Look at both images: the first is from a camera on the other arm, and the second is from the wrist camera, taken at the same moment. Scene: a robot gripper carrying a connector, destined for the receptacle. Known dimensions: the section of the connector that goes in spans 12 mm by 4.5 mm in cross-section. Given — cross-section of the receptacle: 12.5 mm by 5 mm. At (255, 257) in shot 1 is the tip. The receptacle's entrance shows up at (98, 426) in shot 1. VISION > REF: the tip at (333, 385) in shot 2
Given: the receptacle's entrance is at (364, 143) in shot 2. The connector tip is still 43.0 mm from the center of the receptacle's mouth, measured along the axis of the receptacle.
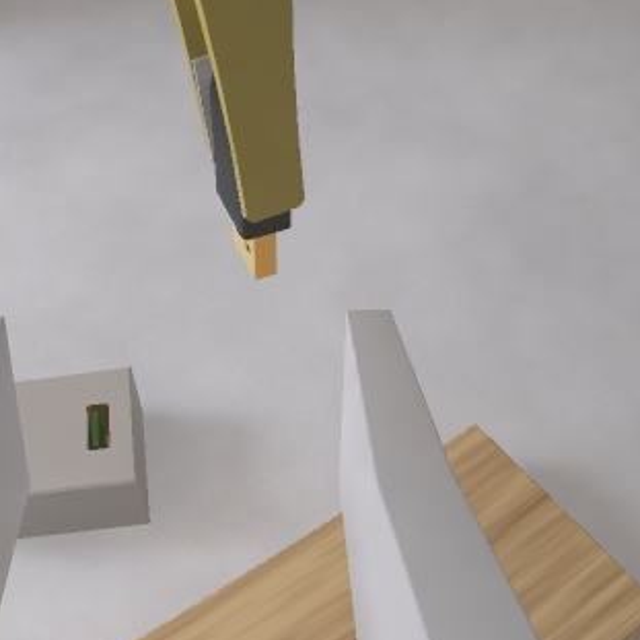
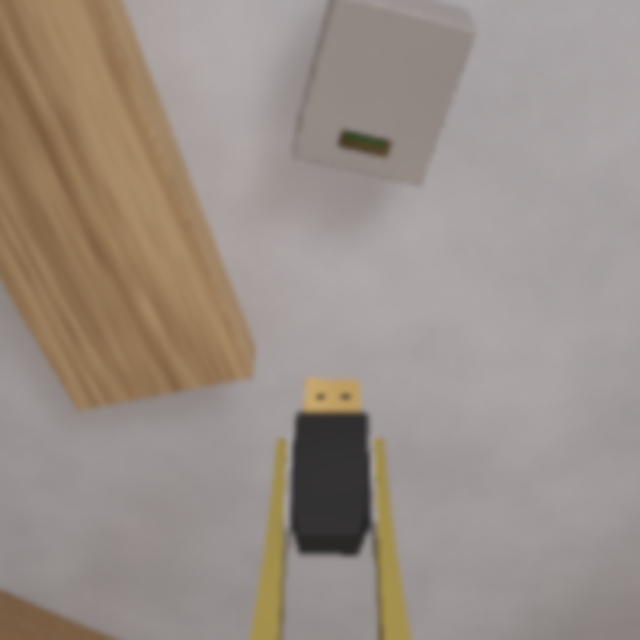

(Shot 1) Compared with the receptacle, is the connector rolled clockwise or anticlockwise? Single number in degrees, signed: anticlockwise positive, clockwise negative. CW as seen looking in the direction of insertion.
14

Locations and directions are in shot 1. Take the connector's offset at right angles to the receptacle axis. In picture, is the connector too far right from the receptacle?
Yes

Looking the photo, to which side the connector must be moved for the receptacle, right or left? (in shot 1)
Left

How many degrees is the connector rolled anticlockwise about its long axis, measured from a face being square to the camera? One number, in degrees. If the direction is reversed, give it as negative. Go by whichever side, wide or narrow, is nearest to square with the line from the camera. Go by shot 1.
19
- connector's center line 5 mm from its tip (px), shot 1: (254, 238)
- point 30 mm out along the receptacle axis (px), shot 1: (70, 337)
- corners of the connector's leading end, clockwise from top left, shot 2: (305, 377), (360, 378), (360, 392), (306, 391)
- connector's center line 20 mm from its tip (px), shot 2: (331, 454)
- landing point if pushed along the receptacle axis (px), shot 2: (334, 274)
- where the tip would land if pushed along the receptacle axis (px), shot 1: (269, 394)

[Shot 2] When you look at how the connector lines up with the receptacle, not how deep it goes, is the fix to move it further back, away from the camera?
No

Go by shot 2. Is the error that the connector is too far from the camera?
Yes
